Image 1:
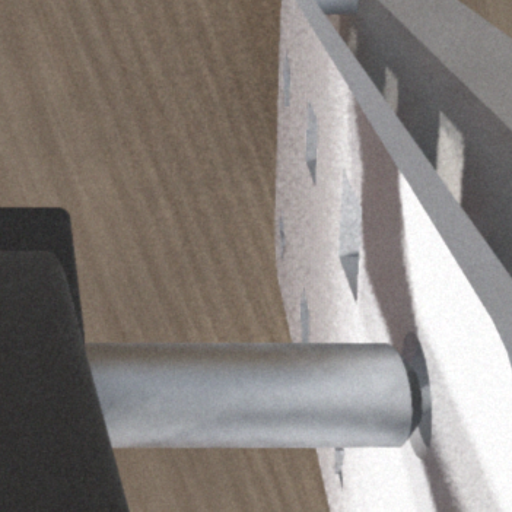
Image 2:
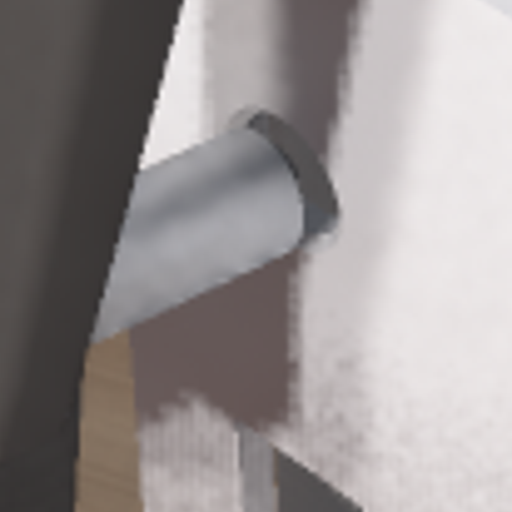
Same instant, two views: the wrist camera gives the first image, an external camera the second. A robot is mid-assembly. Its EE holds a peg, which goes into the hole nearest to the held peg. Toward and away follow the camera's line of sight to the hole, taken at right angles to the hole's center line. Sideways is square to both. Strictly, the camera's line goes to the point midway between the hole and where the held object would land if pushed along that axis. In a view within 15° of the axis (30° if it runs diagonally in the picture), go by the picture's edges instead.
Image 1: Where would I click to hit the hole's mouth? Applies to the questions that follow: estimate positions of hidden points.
(415, 393)
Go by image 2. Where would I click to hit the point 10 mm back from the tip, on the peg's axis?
(183, 225)
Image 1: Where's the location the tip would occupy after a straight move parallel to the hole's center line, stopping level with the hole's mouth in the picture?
(415, 394)
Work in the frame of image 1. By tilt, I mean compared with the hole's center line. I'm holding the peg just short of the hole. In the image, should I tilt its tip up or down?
Down
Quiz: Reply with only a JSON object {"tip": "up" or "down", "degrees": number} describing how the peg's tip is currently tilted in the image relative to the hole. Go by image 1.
{"tip": "up", "degrees": 2}
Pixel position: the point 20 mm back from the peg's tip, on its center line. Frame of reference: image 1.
(228, 394)
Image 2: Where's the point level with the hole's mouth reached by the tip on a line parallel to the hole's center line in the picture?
(282, 178)
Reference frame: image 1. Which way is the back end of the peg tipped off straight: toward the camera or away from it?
The back end is tipped toward the camera.
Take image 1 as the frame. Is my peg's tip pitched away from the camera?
Yes.
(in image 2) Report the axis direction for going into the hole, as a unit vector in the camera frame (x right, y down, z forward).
[0.73, -0.41, 0.54]
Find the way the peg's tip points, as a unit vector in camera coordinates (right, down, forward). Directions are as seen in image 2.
[0.77, -0.26, 0.58]
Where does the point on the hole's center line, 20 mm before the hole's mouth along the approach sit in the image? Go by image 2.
(104, 302)
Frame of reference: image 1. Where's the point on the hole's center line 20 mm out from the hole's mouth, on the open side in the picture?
(230, 386)
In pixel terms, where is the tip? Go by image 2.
(276, 183)
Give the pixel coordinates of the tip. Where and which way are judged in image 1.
(408, 394)
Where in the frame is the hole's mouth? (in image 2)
(282, 180)
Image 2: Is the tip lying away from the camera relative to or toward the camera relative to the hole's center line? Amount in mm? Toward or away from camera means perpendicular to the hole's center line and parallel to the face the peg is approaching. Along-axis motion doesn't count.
Toward, 0.1 mm
